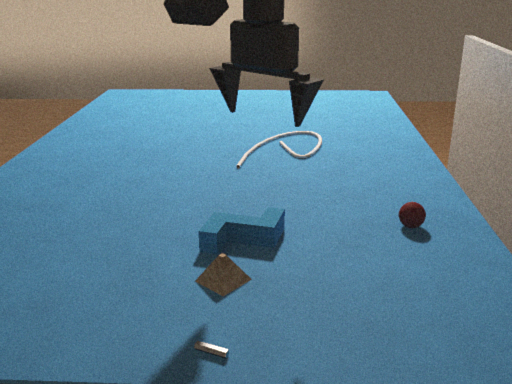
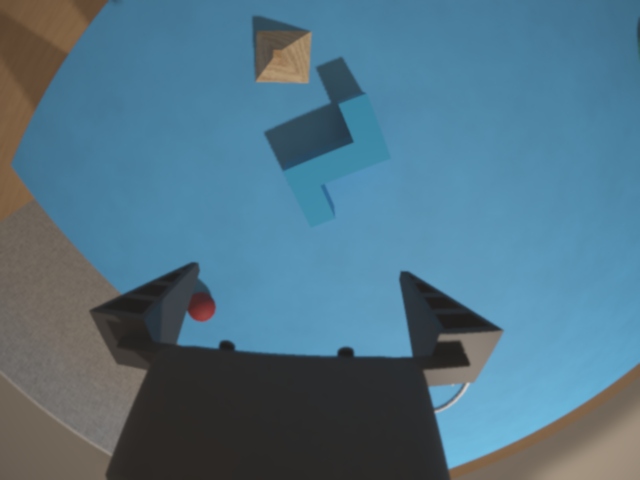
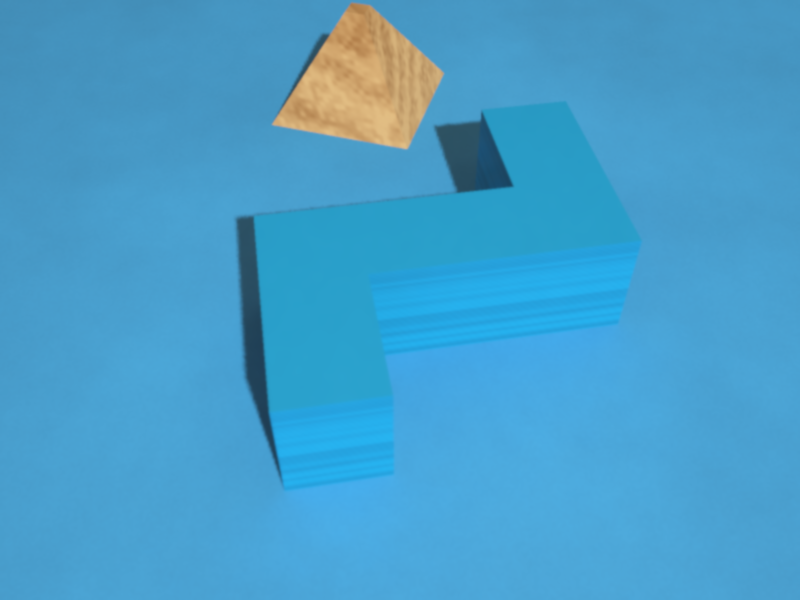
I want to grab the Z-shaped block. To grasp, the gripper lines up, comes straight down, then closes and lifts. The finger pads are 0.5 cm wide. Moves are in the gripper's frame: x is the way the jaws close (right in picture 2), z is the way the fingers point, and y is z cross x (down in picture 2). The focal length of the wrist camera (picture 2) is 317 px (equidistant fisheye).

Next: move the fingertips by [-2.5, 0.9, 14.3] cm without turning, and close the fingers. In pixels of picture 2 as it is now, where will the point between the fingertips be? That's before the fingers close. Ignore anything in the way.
[280, 182]

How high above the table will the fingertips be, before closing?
1.4 cm

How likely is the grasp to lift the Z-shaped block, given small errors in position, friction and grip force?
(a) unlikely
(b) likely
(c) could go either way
b

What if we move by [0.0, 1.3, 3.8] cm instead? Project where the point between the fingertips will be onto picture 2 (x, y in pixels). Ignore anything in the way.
[302, 251]

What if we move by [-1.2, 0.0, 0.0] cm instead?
[271, 270]

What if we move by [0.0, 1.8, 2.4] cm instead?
[301, 272]
